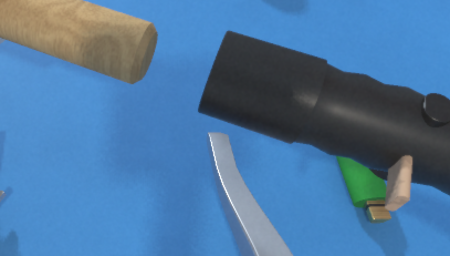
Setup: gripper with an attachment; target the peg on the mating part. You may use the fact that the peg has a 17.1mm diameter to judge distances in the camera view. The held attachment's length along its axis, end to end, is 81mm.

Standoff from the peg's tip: 17 mm
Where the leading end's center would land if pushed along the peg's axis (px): (149, 50)
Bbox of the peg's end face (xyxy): [139, 31, 157, 80]
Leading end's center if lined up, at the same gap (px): (210, 77)

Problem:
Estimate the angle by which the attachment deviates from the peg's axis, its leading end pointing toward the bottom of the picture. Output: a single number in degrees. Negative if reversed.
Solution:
1
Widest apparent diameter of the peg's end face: 51 px
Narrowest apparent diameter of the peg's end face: 9 px
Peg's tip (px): (148, 56)
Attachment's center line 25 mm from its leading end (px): (310, 103)
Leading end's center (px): (212, 72)
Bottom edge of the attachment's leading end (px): (197, 111)

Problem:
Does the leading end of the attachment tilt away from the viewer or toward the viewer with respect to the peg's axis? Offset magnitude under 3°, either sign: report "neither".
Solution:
neither
